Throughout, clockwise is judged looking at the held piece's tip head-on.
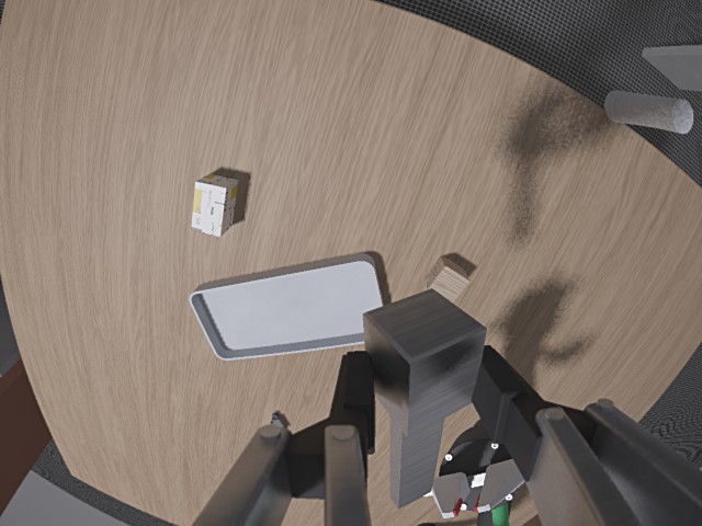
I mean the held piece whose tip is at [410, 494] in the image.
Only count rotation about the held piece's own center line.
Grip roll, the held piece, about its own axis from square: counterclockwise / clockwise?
Clockwise
